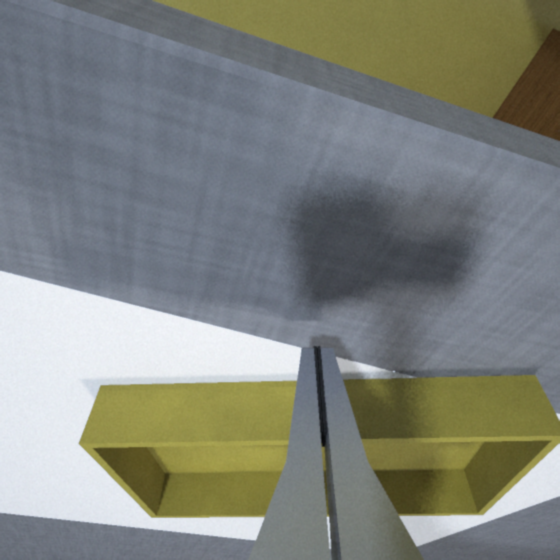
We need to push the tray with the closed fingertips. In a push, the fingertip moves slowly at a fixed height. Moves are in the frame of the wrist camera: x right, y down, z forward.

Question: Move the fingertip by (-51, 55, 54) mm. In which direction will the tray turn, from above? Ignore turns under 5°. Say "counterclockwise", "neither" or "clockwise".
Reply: counterclockwise

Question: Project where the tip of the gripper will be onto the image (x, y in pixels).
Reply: (196, 450)

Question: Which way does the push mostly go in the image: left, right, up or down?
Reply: left
